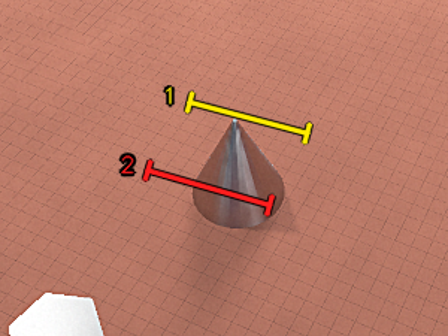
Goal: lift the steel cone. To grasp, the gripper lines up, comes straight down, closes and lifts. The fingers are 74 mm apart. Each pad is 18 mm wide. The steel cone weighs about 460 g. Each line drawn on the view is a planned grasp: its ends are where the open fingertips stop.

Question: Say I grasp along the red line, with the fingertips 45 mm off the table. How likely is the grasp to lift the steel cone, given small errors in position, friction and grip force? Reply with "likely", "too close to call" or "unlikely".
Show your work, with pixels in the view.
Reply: Open fingertips: [147, 170] and [269, 205]
Way in: clear.
Between the pads: nothing. They close 18 mm to the side of it.
Answer: unlikely
